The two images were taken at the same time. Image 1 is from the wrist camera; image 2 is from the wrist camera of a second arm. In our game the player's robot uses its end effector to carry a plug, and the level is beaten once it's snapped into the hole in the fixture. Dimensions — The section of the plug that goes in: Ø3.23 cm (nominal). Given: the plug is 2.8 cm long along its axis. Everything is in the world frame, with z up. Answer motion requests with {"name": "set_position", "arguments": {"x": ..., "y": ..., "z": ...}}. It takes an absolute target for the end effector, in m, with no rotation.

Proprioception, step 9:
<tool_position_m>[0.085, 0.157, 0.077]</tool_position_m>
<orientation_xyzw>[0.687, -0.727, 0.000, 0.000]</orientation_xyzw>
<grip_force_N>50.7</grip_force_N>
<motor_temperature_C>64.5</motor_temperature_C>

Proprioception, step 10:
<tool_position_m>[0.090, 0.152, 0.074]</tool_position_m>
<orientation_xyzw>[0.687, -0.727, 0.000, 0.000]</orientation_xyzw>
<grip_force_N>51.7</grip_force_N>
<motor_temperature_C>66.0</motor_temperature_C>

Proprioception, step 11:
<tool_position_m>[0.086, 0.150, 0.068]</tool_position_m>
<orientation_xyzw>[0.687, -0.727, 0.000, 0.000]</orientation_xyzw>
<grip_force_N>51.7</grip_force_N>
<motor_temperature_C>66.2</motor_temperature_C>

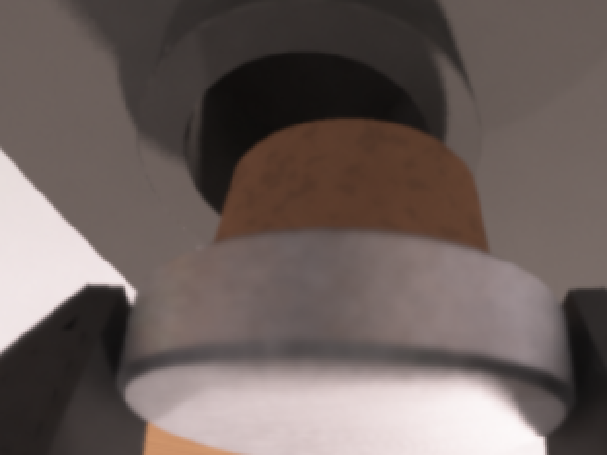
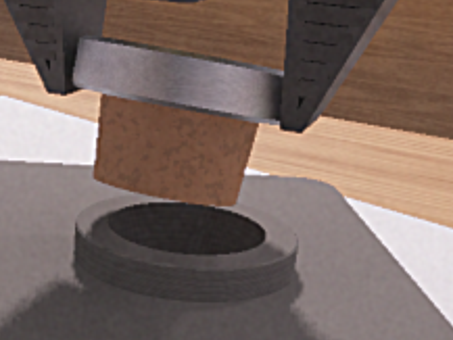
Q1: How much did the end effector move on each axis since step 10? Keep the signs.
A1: [-0.004, -0.002, -0.006]

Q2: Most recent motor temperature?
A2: 66.2 C

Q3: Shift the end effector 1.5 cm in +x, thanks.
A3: {"name": "set_position", "arguments": {"x": 0.101, "y": 0.150, "z": 0.068}}

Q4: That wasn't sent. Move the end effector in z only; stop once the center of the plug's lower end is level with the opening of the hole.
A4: {"name": "set_position", "arguments": {"x": 0.086, "y": 0.150, "z": 0.061}}
